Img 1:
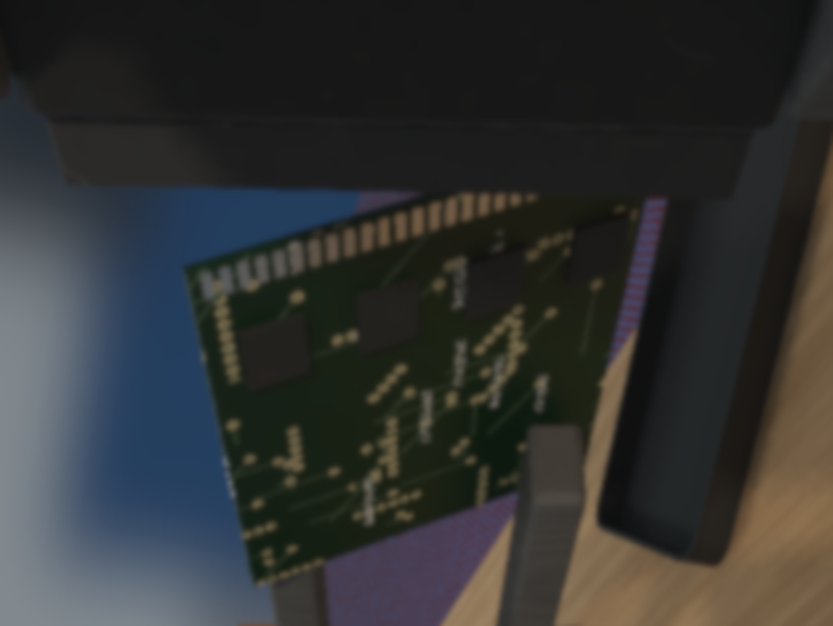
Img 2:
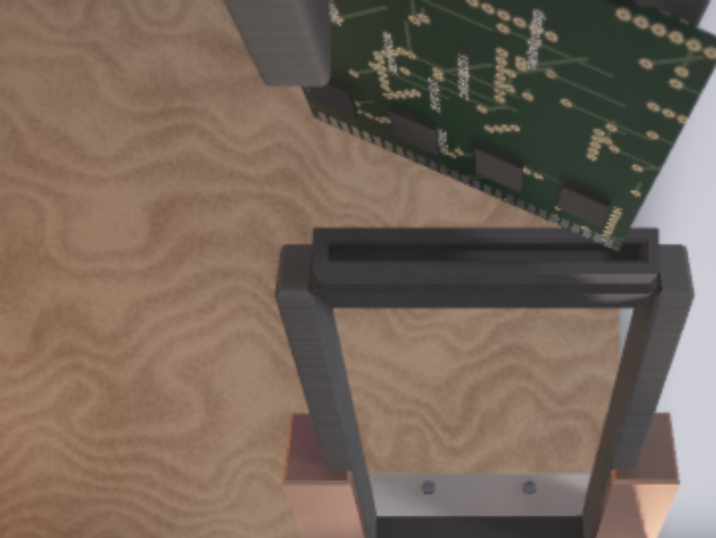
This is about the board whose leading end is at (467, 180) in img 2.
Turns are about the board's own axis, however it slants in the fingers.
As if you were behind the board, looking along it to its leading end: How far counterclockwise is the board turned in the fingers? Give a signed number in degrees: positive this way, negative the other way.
-24.1
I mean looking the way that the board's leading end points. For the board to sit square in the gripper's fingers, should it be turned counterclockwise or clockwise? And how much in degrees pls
counterclockwise, 24.1 deg
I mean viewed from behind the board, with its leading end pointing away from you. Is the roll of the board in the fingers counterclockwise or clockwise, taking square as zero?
clockwise
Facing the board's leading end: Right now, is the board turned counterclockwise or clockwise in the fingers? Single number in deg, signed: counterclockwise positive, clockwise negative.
24.1
